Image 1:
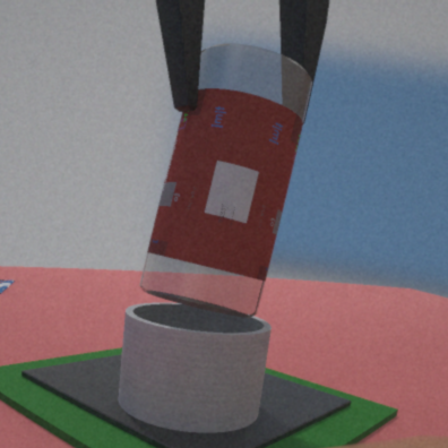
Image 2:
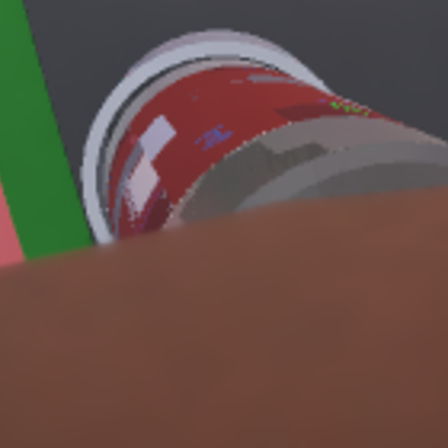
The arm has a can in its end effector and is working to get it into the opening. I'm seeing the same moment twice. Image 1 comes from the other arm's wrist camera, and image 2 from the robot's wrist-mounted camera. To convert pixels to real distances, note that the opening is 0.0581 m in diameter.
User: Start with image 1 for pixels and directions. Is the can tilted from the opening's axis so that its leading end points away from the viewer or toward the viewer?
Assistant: toward

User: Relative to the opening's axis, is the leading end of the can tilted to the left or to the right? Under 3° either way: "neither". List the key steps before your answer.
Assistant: Leading end at (197, 303)
50 mm back along its center line: (224, 193)
If it were straight, that would be at (210, 190)
The difference has a component of 14.3 px to the right
At about 2.3 px/mm, that's 14.3 / 2.3 = 6.2 mm
Its back end leans asin(6.2 / 50) = 7° that way, so its leading end points to the left
=> left

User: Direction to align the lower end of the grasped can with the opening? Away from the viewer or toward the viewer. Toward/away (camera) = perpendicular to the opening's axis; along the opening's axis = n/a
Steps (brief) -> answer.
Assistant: Image 1: leading end at (197, 303), opening at (198, 316)
Image 2: leading end at (222, 177), opening at (222, 181)
Let g be the gap along the axis, d the offset away from image 1's camera, and s the offset to the right in image 1
s ≈ -1.3 mm
In image 1 it looks 5.9 mm out along the axis: 0.98 g + 0.19 d = 5.9
In image 2 it looks -0.9 mm out along the axis: 0.21 g - 0.74 d + 0.64 s = -0.9
Solving: g = 5.7 mm, d = 1.7 mm
=> toward

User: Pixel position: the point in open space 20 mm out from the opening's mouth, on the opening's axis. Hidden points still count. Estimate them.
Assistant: (203, 272)

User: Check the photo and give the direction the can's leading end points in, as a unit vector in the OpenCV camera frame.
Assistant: [-0.24, 0.96, 0.14]

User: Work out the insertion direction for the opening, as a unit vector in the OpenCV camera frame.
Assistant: [-0.11, 0.97, 0.23]

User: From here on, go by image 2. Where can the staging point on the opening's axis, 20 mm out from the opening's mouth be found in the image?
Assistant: (224, 201)

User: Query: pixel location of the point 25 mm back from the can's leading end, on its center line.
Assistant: (244, 202)

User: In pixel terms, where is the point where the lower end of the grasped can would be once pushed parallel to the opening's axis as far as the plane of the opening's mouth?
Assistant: (222, 171)

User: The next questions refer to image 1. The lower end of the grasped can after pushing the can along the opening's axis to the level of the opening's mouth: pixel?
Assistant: (195, 315)

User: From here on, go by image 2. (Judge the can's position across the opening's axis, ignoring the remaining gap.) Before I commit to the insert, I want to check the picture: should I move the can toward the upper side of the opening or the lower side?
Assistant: Move it toward the lower side in the picture.

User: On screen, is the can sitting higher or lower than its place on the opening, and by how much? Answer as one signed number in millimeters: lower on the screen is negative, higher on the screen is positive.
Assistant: +2.2 mm
